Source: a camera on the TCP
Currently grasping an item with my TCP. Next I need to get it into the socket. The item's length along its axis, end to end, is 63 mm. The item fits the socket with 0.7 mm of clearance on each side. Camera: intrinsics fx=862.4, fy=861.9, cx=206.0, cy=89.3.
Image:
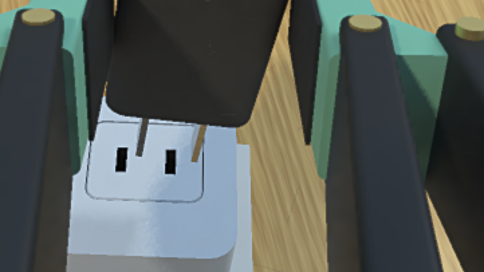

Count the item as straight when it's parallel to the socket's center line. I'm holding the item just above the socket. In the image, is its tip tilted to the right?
No
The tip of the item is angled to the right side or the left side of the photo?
It is angled to the left side.
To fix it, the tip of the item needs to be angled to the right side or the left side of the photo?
It needs to be angled to the right side.
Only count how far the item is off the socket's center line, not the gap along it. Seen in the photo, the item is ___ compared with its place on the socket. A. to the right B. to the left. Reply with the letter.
A
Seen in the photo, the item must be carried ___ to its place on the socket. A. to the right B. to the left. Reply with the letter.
B
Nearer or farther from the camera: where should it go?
farther
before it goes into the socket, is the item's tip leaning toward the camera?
yes
